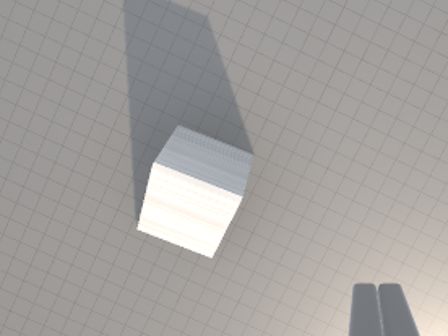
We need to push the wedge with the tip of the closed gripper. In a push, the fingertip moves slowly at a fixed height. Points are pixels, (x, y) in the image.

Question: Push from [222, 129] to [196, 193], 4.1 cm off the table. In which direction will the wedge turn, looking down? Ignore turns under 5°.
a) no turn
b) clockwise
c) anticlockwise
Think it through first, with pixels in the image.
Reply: In the image, it goes mostly down.
The center of mass is at [195, 190]. Projected to the push's height, it's at [185, 213].
The push's line passes through the center of mass.
Pushing down, through the center of mass, slides it with almost no turn.
Answer: a
